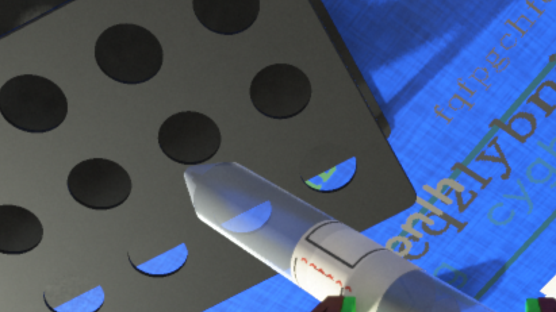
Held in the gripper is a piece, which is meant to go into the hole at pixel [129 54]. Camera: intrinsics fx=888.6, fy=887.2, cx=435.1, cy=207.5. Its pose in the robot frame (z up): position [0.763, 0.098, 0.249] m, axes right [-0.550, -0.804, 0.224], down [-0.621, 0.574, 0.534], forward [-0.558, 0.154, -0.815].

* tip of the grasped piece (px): (191, 173)
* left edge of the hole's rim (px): (94, 50)
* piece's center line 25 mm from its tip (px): (258, 215)
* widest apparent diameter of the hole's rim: 70 px
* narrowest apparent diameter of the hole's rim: 60 px
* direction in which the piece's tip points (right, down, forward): [-0.70, -0.35, 0.62]
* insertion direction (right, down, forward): [-0.22, -0.53, 0.82]
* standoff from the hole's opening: 36.9 mm
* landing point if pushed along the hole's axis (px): (191, 98)
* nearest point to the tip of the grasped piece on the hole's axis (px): (118, 125)
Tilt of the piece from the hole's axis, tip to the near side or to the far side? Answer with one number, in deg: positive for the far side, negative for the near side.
10.5
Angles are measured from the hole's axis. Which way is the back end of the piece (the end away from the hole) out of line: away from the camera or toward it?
Toward it
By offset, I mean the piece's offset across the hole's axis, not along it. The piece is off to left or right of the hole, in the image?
Right
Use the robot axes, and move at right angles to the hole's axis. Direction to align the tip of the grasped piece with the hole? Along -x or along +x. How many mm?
17.7 mm +x
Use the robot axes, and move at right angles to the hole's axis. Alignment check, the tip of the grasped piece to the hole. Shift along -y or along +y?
+y
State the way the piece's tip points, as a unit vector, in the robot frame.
[0.26, 0.45, -0.85]
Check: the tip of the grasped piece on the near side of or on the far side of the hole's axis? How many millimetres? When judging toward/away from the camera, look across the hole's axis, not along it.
9.9 mm to the far side
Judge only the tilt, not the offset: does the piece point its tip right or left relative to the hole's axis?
left
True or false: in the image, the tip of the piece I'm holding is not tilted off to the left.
False
